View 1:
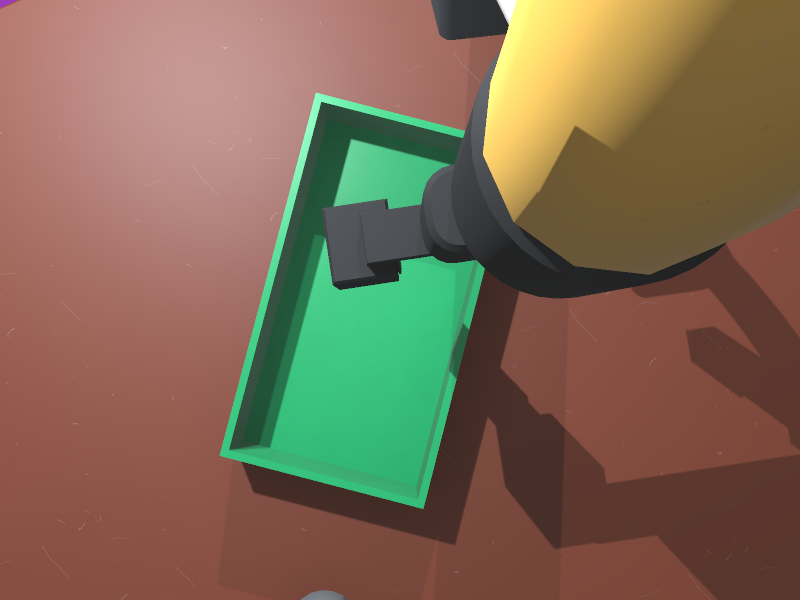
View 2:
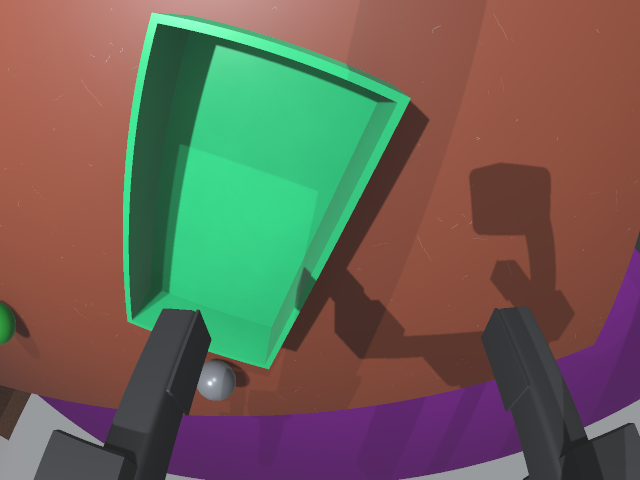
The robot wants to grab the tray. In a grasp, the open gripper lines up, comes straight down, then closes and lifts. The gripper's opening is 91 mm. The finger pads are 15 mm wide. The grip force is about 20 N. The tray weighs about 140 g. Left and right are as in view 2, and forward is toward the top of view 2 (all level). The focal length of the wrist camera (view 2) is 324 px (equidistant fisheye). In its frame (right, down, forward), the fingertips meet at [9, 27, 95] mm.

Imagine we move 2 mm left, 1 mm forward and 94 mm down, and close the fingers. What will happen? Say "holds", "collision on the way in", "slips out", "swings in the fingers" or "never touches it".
holds
